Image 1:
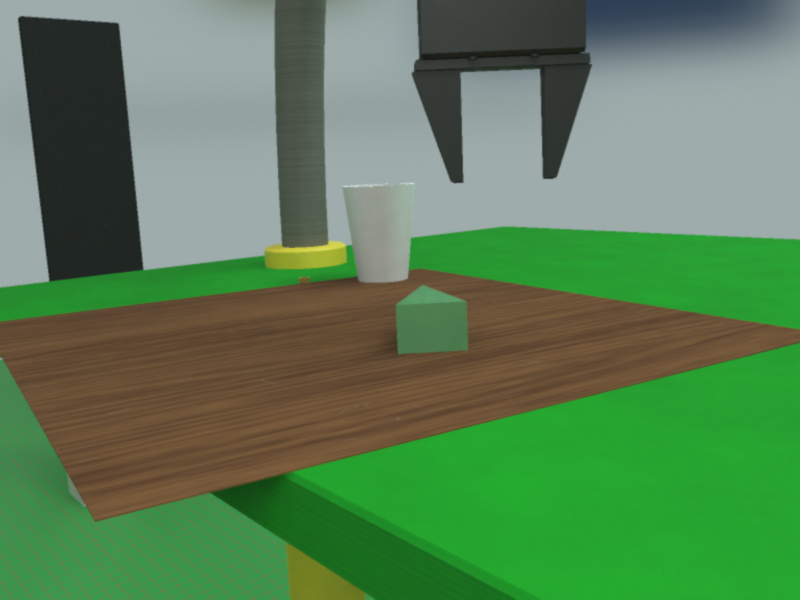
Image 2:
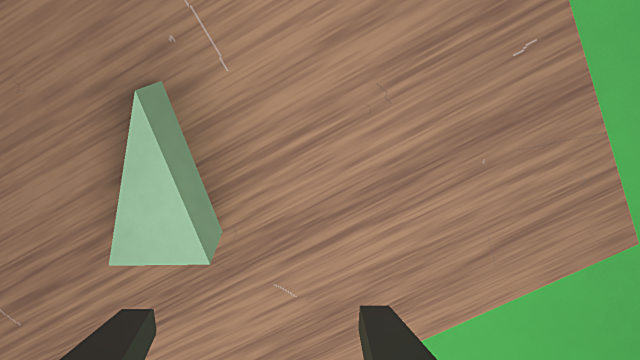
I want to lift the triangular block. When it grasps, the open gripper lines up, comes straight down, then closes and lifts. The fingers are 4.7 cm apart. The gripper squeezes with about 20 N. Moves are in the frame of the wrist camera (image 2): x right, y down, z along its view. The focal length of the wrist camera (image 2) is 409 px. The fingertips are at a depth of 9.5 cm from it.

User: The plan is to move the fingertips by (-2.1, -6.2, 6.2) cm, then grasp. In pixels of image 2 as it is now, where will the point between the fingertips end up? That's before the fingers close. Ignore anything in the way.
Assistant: (227, 100)

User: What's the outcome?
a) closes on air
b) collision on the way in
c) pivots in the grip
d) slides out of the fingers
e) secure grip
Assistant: b

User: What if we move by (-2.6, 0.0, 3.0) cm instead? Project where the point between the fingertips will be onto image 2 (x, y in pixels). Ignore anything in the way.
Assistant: (187, 284)

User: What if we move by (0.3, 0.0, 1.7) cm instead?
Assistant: (280, 296)

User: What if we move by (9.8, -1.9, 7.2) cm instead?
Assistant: (524, 212)

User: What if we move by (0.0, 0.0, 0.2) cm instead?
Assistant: (259, 314)

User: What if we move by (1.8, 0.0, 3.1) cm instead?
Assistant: (331, 284)
